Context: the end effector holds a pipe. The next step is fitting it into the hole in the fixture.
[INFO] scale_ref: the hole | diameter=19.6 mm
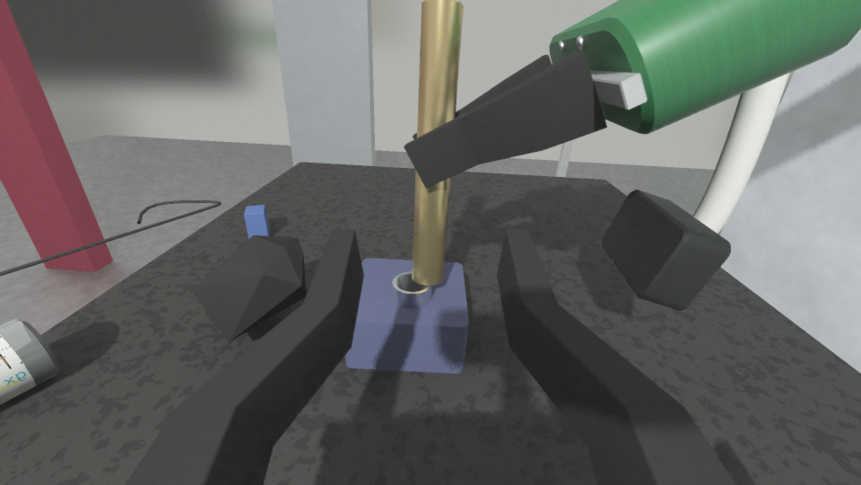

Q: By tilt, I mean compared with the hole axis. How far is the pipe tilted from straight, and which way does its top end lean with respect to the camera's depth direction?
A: 3 degrees, top end away from the camera

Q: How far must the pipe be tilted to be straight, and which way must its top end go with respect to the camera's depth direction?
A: 3 degrees, top end toward the camera

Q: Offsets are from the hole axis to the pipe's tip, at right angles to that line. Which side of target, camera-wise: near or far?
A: Far.

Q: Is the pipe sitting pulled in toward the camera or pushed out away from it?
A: Pushed out away from the camera, 4.7 mm.

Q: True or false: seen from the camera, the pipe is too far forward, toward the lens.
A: False

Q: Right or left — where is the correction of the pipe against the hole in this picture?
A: Left

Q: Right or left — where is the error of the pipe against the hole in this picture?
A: Right

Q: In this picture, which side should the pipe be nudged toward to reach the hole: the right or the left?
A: It should be nudged toward the left.
